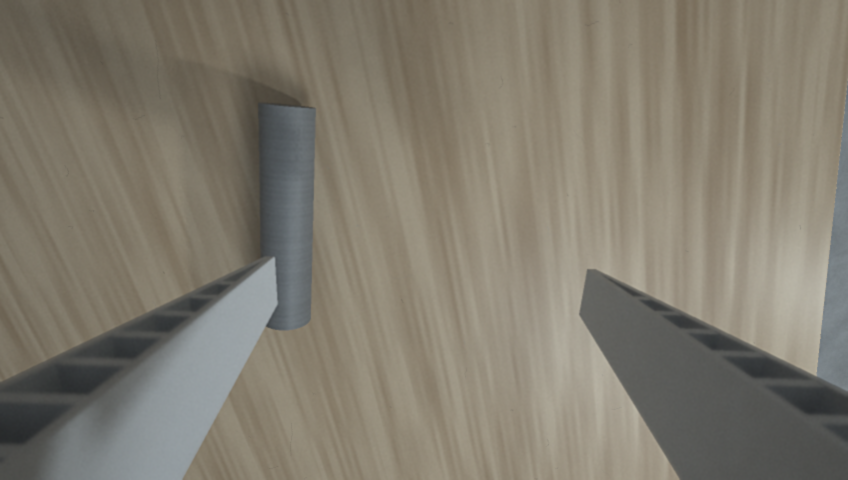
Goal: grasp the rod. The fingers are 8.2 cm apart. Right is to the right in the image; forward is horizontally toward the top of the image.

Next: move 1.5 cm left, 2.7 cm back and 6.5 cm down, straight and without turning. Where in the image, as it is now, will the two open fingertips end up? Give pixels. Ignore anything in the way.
(293, 277) and (485, 284)

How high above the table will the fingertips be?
-0.5 cm

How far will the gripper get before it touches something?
About 4.6 cm

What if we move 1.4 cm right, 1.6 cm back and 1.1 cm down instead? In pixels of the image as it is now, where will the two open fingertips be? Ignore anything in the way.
(338, 315) and (608, 324)

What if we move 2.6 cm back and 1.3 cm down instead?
(297, 339) and (558, 347)
